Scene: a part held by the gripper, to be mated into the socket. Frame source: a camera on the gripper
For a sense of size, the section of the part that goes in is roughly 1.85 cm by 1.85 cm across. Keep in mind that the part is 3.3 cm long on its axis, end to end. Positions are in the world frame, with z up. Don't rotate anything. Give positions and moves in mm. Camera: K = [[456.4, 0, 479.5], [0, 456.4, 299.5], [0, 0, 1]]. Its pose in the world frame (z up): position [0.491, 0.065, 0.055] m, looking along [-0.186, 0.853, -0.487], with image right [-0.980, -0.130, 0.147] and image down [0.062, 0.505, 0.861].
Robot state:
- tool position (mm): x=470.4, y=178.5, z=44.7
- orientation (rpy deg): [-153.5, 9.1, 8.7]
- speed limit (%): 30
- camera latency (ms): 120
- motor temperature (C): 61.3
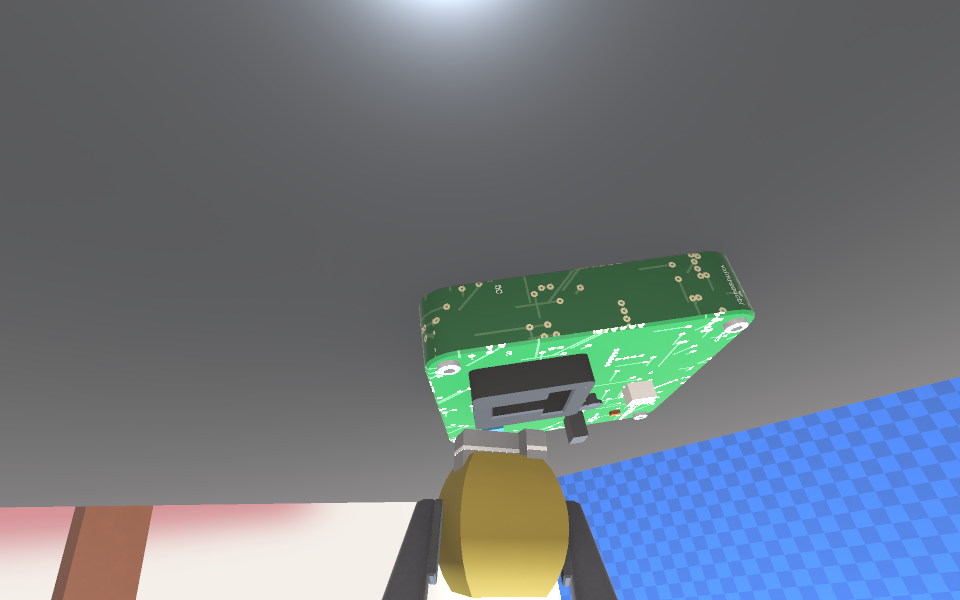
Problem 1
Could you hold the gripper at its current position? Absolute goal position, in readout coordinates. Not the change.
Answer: x=470.4, y=178.5, z=44.7
